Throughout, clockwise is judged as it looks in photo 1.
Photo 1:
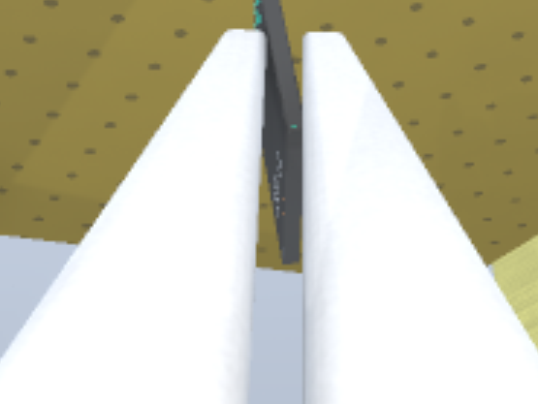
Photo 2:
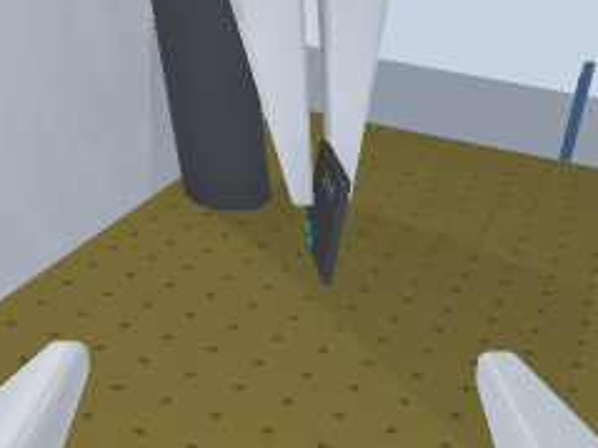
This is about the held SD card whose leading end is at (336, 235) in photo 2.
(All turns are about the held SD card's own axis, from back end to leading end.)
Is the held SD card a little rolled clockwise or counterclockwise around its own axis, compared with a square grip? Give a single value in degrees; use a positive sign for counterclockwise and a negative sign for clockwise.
10
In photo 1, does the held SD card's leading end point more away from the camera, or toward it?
away
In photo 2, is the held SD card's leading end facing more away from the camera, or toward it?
toward
